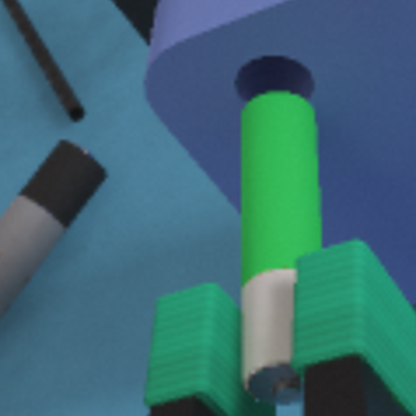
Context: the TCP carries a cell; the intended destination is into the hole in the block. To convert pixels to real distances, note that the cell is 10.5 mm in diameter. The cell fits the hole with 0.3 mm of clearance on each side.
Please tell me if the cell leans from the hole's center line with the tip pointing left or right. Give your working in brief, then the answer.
Tip at [277, 115]
30 mm back along its center line: [283, 289]
If it were straight, that would be at [269, 287]
The difference has a component of 14.4 px right
At about 7.93 px/mm, that's 14.4 / 7.93 = 1.8 mm
Its tail end leans asin(1.8 / 30) = 3° that way, so its tip points left
So: left
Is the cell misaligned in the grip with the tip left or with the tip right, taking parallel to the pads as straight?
left
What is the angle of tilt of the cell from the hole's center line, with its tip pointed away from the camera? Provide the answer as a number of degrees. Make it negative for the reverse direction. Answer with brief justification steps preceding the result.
If it were straight, the cell would be seen about 46° from end-on
It's seen about 47° from end-on
Its tail end leans 47 - 46 = 1° farther from the camera, so its tip points closer to the camera
So: -1
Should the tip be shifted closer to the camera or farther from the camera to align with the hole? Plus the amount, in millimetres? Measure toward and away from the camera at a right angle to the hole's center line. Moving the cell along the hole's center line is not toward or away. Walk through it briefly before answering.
Tip at [277, 115], hole at [274, 84]
Gap along the axis ≈ 0.4 mm
Pushed straight in, it lands at [278, 113]
Its miss has a component of 28.6 px farther from the camera
Scale that way ≈ 5.03 px/mm
Offset = 28.6 / 5.03 = 5.7 mm
So: 5.7 mm closer
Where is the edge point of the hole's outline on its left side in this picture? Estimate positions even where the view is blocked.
[234, 82]
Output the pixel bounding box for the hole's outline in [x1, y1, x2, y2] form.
[235, 55, 314, 112]
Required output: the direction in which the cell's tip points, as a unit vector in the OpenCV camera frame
[-0.07, -0.84, 0.54]
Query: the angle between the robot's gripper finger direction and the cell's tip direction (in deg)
5
